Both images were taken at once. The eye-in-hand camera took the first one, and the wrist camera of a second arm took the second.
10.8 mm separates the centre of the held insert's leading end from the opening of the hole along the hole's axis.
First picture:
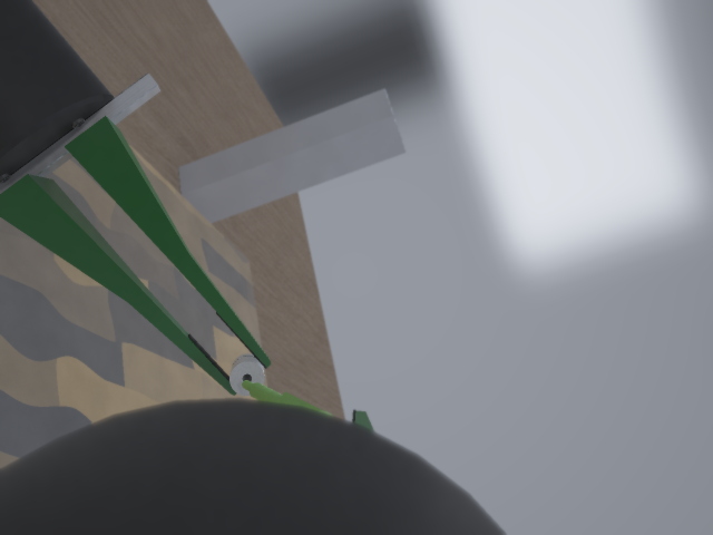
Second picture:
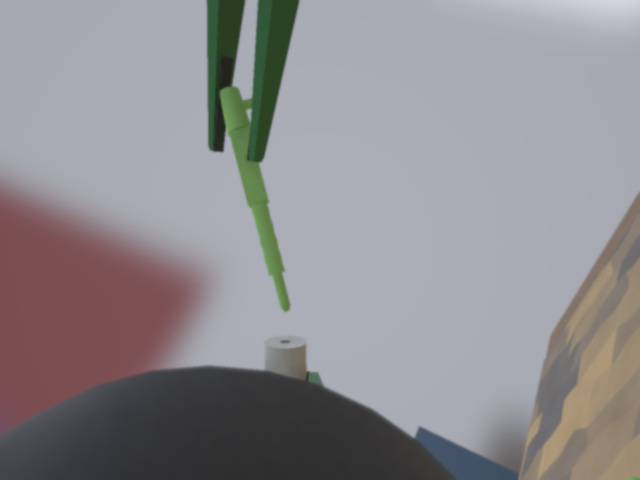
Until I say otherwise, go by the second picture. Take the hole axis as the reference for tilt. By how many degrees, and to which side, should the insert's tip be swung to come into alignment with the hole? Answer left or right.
14 degrees, left
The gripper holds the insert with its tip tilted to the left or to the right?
The tip is tilted to the right.
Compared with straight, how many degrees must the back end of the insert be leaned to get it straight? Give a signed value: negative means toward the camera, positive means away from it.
-15°
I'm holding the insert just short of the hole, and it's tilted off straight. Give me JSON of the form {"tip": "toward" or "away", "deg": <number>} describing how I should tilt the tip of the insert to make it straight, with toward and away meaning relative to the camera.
{"tip": "away", "deg": 15}
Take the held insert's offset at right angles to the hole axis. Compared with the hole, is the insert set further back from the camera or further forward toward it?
Further forward
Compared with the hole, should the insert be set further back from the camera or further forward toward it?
Further back
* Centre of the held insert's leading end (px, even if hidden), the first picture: (244, 383)
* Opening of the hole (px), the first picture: (247, 378)
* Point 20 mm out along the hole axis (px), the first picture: (246, 388)
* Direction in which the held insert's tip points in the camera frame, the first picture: [-0.52, -0.03, 0.85]
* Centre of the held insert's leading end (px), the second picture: (286, 311)
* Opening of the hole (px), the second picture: (285, 341)
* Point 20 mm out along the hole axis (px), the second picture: (285, 284)
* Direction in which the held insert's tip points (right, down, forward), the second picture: [0.26, 0.96, -0.13]
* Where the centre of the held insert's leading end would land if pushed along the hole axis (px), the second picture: (287, 342)
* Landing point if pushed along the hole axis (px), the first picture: (244, 378)
